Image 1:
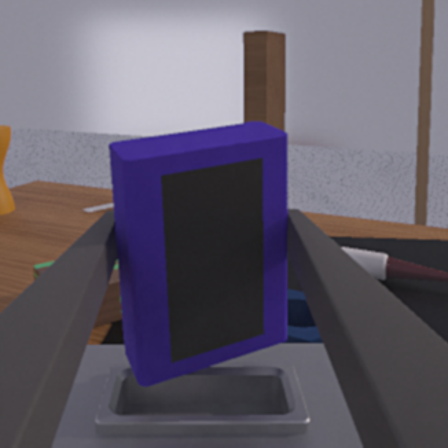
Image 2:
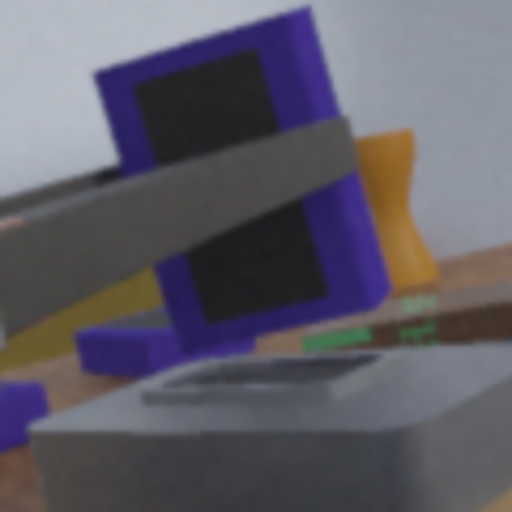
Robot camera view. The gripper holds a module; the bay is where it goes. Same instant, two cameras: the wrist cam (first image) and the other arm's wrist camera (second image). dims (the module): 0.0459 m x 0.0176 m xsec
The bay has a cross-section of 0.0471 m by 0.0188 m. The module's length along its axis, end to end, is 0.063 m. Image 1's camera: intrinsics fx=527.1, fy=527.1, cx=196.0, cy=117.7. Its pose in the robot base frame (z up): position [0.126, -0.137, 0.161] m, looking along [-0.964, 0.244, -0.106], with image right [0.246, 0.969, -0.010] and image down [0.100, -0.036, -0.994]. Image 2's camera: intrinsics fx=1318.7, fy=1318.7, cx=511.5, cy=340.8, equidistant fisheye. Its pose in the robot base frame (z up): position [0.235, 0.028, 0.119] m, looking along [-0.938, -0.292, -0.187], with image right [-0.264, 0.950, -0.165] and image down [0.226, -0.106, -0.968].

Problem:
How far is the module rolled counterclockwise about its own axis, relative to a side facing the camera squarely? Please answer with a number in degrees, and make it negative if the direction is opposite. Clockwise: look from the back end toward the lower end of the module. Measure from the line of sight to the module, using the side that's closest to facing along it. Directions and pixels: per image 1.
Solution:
22
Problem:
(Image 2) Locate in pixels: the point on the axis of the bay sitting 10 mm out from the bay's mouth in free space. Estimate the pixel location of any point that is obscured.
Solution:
[259, 325]
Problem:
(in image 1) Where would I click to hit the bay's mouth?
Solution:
[202, 389]
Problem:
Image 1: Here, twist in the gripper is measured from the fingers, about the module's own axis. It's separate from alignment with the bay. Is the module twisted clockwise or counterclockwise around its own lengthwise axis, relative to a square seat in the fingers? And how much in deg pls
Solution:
Counterclockwise, 23°
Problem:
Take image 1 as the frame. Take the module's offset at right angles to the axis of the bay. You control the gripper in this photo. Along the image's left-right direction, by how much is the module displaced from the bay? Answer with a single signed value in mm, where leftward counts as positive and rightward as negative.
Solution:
-2 mm
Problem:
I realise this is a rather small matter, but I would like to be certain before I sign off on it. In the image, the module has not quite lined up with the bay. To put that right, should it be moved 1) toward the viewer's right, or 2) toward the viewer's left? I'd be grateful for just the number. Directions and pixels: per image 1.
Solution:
2
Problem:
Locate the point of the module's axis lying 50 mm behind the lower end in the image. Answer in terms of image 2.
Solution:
[217, 97]
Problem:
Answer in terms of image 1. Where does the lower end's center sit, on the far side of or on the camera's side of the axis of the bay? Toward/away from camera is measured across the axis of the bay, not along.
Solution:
Far side
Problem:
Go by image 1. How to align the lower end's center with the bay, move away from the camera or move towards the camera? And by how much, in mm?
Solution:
Towards, 7 mm
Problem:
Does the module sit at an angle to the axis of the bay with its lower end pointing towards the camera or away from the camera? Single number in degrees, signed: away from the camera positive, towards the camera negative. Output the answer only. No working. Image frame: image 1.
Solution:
8
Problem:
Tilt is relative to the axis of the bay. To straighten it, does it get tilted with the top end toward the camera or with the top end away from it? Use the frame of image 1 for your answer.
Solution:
Top away
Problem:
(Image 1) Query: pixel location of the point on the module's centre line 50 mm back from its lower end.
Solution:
[201, 184]
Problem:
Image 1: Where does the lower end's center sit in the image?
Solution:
[207, 345]
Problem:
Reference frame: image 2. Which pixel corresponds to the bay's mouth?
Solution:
[268, 371]
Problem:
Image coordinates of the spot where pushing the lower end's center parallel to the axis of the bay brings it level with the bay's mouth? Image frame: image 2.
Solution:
[294, 362]
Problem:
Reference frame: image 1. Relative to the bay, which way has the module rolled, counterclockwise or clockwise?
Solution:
Counterclockwise
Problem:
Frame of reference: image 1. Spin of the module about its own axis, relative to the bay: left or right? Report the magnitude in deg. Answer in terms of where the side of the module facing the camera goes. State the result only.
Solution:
Right, 23°
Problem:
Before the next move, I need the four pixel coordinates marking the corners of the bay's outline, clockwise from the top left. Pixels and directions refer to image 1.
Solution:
[123, 370], [280, 369], [291, 410], [113, 411]
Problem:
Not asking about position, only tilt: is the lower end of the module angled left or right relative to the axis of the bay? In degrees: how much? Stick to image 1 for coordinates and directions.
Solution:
Right, 1°
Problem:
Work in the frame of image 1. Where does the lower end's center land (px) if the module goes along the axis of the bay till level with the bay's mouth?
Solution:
[207, 374]
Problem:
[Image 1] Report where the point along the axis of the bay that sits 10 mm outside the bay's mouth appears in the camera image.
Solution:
[201, 355]
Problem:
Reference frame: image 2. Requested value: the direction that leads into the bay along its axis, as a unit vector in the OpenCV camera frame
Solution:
[0.17, 0.97, 0.19]
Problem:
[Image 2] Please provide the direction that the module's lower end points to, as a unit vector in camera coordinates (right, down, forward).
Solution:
[0.25, 0.92, 0.29]
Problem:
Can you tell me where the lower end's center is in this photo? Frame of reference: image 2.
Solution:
[286, 320]
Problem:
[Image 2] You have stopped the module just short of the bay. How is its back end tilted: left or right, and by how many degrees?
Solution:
Left, 6°
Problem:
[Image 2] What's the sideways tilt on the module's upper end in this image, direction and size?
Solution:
Left, 6°
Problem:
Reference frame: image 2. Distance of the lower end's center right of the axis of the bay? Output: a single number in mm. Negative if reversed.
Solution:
6
